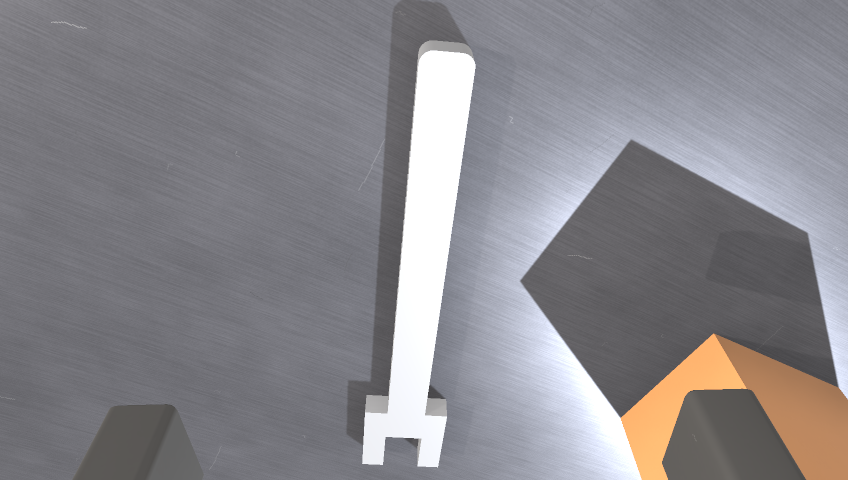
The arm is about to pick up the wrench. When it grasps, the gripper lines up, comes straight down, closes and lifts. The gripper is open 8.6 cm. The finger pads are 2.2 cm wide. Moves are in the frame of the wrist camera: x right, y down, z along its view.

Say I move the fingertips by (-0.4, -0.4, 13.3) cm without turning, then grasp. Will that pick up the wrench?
Yes

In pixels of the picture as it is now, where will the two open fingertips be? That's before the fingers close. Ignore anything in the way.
(311, 318) and (522, 312)

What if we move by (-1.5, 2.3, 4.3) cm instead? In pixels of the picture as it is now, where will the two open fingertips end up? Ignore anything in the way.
(199, 472) and (538, 463)
